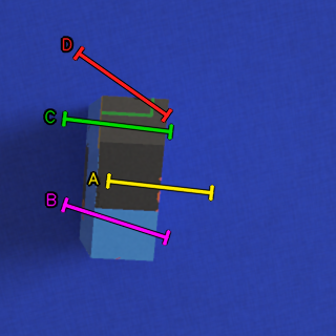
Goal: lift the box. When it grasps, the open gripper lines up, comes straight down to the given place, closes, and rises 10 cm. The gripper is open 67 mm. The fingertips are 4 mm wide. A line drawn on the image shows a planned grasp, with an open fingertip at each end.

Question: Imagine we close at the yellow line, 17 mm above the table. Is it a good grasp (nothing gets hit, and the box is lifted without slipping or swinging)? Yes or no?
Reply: No
